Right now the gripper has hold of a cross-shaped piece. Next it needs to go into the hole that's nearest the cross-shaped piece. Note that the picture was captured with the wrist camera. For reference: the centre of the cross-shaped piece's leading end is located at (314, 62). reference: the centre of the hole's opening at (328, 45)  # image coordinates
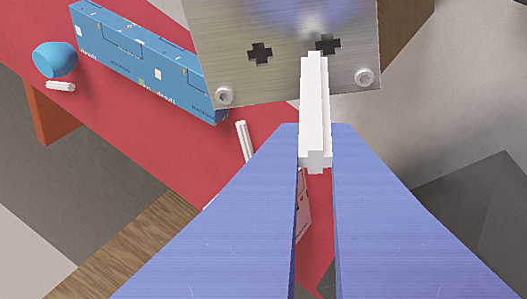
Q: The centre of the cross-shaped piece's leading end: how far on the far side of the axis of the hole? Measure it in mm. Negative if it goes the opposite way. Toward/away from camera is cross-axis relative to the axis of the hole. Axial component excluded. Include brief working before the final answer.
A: Leading end at (314, 62), hole at (328, 45)
Gap along the axis ≈ 8.4 mm
Pushed straight in, it lands at (313, 51)
Its miss has a component of 4.6 px further from the camera
Scale that way ≈ 2.98 px/mm
Offset = 4.6 / 2.98 = 1.5 mm
So: 1.5
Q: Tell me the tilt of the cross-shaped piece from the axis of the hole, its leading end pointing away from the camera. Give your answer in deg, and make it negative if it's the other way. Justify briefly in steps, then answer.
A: If it were straight, the cross-shaped piece would be seen about 23° from end-on
It's seen about 32° from end-on
Its tail end leans 32 - 23 = 9° further from the camera, so its leading end points nearer to the camera
So: -9
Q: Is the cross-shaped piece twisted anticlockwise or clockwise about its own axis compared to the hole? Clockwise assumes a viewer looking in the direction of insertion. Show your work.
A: Across its leading end, its midline runs from (301, 62) to (326, 62)
Matched to the hole, that would run from (301, 63) to (326, 60)
So it's rolled about 8° clockwise
So: clockwise
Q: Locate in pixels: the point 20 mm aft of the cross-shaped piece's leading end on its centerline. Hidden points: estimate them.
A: (314, 103)
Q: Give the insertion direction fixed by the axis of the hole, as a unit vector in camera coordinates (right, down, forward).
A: [-0.02, -0.54, 0.84]
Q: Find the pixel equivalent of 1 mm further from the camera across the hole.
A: 3.0
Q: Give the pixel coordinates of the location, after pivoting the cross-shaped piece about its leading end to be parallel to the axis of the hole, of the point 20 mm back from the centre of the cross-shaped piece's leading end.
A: (315, 92)
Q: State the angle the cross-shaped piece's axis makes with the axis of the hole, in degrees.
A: 9°
